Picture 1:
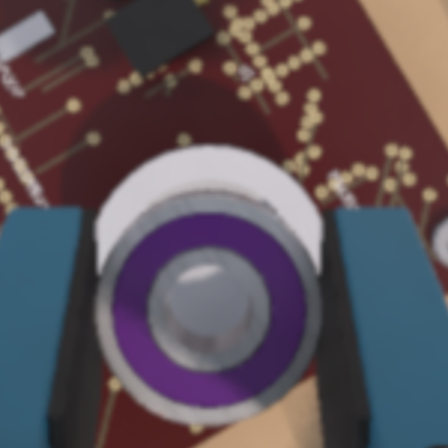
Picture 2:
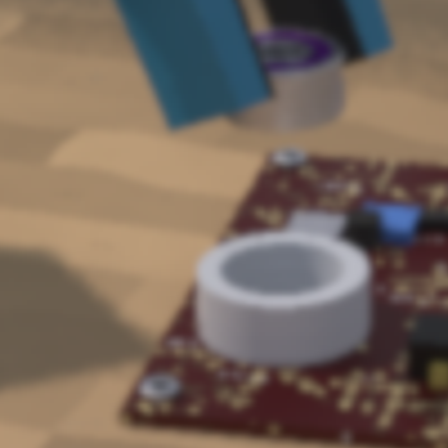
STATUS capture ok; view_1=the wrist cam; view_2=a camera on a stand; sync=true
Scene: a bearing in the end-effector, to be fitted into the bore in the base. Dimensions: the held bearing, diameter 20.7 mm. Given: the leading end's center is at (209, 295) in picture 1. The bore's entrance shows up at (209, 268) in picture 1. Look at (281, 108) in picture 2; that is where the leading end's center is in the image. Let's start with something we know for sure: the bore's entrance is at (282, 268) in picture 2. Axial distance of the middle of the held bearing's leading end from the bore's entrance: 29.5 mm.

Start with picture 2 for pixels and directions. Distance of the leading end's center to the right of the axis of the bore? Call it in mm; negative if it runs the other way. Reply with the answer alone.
0.4
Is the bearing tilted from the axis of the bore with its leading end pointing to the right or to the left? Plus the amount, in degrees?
0°
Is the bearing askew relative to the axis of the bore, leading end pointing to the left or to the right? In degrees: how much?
0°
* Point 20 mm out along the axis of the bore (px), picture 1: (209, 289)
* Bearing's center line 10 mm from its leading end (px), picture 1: (209, 309)
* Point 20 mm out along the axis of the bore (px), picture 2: (280, 160)
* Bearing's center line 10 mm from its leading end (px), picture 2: (280, 51)
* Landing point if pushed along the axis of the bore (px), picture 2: (284, 269)
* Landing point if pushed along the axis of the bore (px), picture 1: (209, 263)
